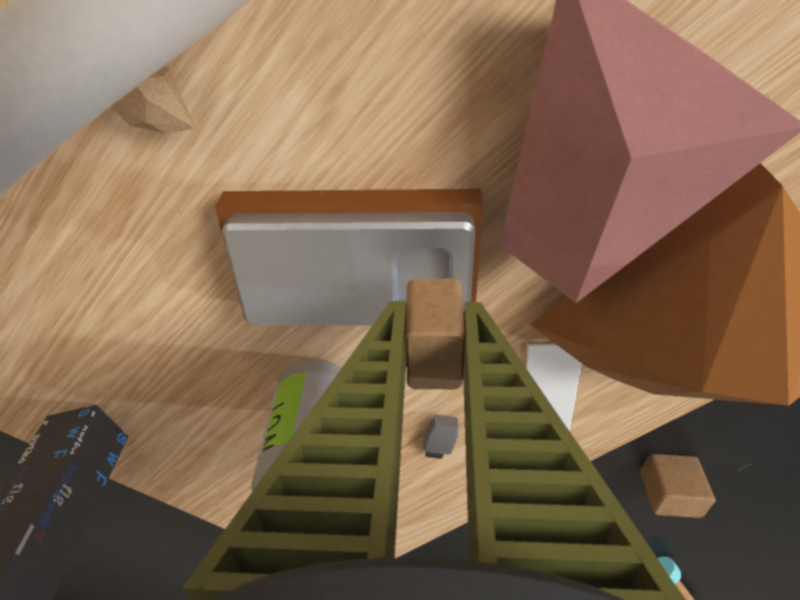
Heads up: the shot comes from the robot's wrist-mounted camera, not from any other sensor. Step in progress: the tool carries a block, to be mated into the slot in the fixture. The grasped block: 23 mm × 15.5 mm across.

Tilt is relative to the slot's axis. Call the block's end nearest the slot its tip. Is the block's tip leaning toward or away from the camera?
It's leaning toward the camera.
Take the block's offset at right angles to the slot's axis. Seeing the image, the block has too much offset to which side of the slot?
The right
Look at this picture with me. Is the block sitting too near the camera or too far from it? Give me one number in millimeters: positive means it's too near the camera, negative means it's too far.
+3.3 mm
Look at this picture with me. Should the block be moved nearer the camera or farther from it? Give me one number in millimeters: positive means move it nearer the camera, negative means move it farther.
-3.3 mm
